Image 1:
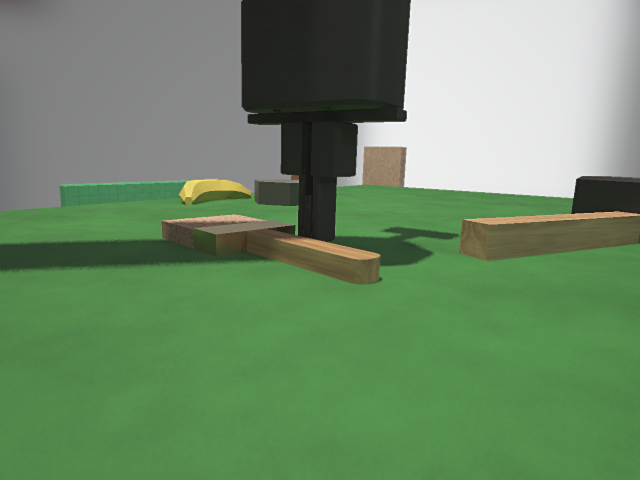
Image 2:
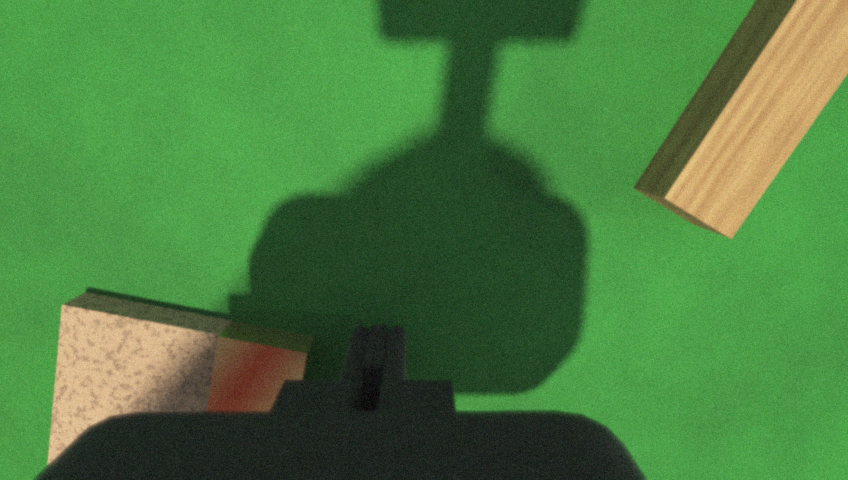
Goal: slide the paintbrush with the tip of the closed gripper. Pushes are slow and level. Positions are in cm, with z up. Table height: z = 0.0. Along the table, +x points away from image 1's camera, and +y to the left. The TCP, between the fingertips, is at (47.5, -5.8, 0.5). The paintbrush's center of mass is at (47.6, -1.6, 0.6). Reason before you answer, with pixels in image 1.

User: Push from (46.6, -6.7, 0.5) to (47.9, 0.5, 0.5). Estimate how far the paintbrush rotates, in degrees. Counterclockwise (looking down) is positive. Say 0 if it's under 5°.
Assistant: Center of mass: (250, 237)
Path: (330, 245) to (219, 238)
Looking along the push, its line passes 0.1 cm left of the center of mass.
That leaves almost no lever to turn it.
Answer: 0
